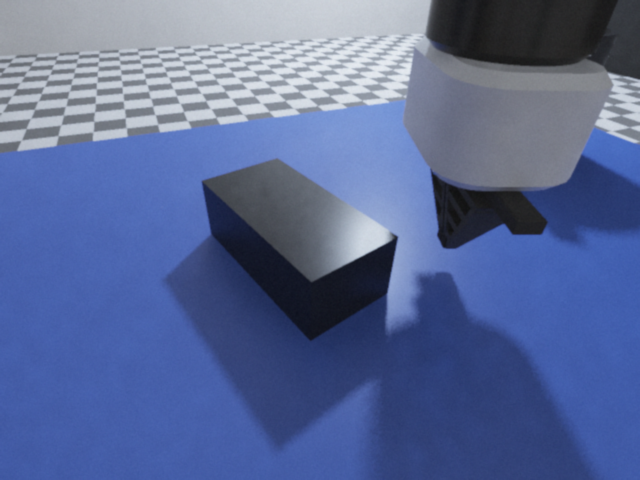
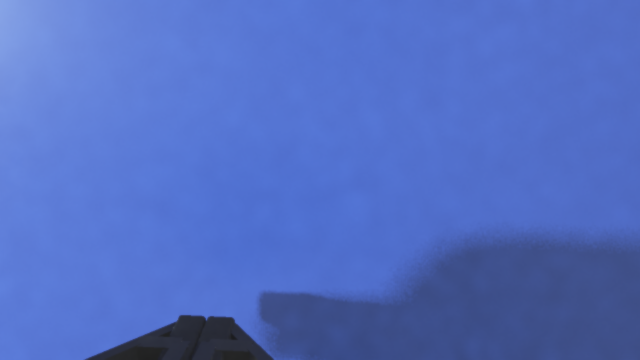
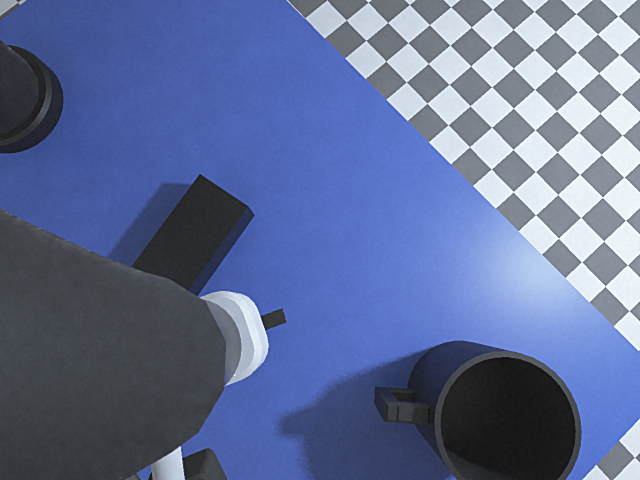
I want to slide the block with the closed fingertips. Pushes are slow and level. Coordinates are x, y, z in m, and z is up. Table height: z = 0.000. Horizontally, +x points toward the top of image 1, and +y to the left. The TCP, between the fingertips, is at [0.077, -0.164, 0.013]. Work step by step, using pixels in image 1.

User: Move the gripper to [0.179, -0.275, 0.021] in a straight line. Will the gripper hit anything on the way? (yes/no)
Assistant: Path of the gripper's tip: [447, 241] to [567, 147]
Height above the table: 0.013 m to 0.021 m
After 0.082 m, the body of the gripper hits the mug at [533, 81].
Answer: yes
